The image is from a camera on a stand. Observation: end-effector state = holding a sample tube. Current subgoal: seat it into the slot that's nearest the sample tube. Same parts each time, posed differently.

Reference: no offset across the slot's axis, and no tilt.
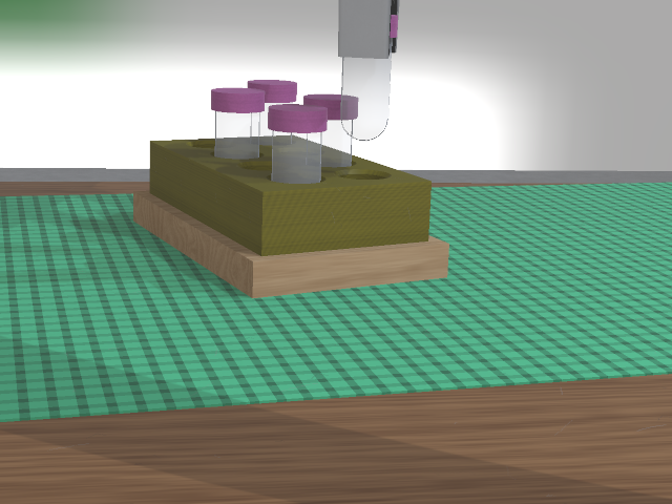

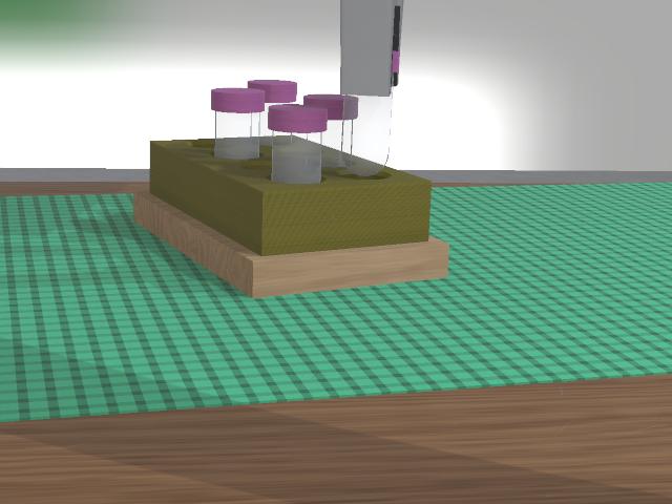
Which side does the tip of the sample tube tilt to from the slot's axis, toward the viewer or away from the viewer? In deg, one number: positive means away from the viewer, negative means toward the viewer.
-5
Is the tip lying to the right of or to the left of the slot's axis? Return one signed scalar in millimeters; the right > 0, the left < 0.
1
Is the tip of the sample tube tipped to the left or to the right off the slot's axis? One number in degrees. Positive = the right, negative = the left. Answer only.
-1
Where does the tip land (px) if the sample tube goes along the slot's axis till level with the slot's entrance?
[363, 176]

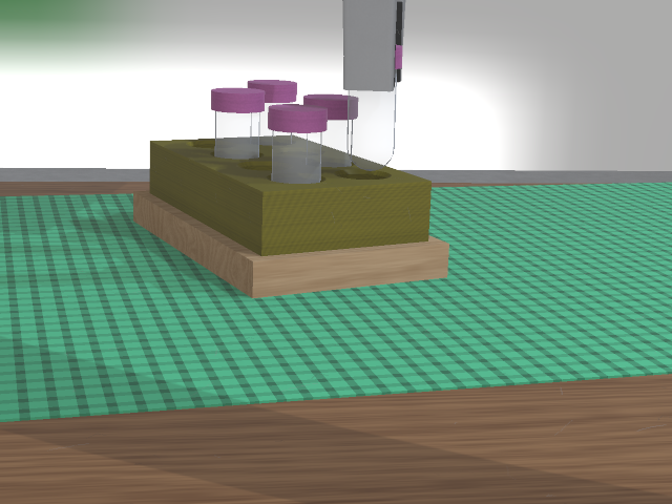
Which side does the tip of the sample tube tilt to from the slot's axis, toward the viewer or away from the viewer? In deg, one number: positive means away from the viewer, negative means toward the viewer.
1
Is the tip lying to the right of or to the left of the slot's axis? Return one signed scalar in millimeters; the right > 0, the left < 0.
4
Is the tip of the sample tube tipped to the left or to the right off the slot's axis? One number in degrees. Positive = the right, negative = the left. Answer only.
1
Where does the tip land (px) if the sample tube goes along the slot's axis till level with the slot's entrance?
[370, 174]

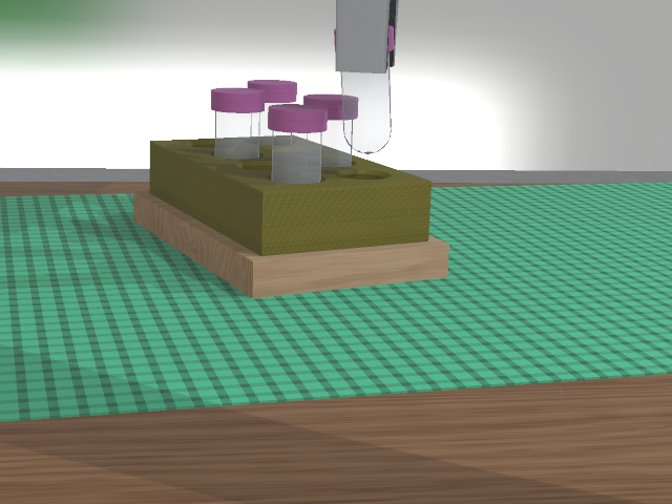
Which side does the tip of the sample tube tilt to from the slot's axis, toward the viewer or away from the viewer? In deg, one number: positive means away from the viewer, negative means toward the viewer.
5
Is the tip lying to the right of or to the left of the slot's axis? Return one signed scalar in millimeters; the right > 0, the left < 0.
2
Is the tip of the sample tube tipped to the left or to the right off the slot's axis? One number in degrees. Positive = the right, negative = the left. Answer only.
4
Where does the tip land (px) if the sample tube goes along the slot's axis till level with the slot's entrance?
[367, 174]

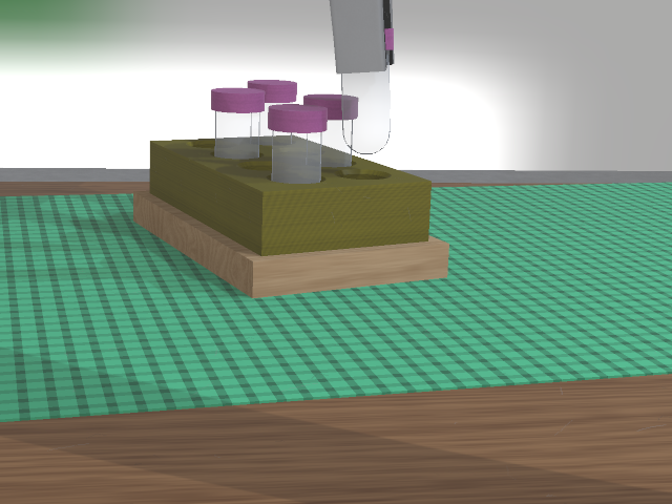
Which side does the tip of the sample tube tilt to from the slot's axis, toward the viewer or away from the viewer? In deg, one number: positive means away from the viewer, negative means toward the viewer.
-3
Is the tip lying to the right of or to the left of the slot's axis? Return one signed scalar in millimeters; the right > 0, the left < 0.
2
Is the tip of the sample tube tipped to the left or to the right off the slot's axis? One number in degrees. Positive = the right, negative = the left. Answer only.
4
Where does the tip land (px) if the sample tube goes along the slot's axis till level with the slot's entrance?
[366, 174]

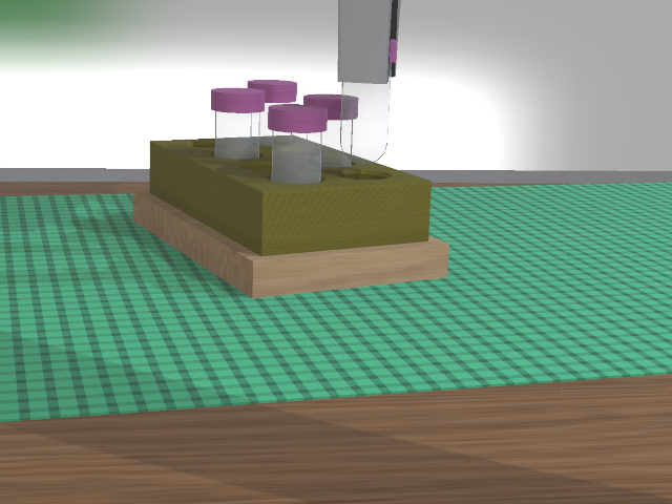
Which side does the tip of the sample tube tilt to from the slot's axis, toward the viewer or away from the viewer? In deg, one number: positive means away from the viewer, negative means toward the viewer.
0
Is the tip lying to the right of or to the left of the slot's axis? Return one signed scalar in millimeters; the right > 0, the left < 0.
0
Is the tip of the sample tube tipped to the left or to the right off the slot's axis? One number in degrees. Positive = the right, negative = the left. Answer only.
0
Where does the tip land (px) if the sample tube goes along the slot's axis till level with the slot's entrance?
[362, 174]

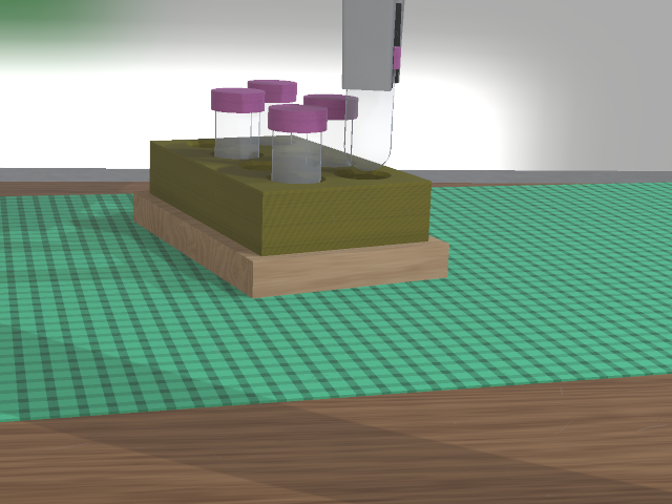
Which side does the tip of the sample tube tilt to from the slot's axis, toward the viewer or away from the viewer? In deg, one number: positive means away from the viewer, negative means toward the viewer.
-1
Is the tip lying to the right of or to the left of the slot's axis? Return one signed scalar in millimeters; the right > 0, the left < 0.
2
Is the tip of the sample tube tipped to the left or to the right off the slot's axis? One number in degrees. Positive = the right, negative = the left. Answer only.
0
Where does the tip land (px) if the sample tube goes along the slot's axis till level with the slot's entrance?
[366, 173]

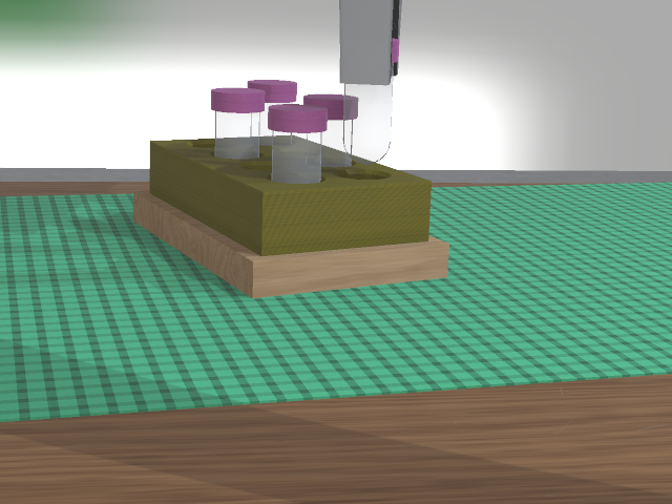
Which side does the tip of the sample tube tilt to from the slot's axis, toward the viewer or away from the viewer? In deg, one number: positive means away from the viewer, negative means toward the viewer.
1
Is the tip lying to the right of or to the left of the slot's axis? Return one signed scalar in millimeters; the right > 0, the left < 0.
2
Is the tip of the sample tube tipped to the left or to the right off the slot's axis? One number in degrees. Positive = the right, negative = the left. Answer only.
1
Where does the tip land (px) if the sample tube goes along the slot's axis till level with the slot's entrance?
[365, 173]
